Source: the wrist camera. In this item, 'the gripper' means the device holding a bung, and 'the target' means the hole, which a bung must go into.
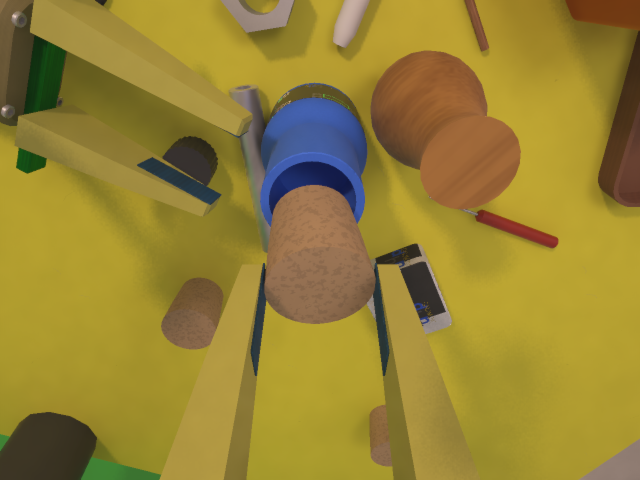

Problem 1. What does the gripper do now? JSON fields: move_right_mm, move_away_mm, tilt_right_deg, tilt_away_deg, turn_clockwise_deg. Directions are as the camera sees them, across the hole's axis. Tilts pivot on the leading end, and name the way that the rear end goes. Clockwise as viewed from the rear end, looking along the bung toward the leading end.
{"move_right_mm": -0.1, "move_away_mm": -3.8, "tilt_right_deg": -5, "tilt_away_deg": -9, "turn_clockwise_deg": 0}
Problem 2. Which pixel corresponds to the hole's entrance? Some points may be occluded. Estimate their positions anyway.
(312, 202)
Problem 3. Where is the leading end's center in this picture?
(312, 218)
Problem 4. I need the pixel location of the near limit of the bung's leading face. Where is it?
(313, 185)
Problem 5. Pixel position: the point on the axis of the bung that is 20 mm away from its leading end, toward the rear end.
(316, 254)
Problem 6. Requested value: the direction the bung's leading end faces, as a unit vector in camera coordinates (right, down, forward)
[-0.09, -0.65, 0.76]
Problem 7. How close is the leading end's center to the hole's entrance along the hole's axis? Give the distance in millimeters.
5 mm
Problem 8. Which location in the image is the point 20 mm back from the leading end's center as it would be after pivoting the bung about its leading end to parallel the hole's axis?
(311, 247)
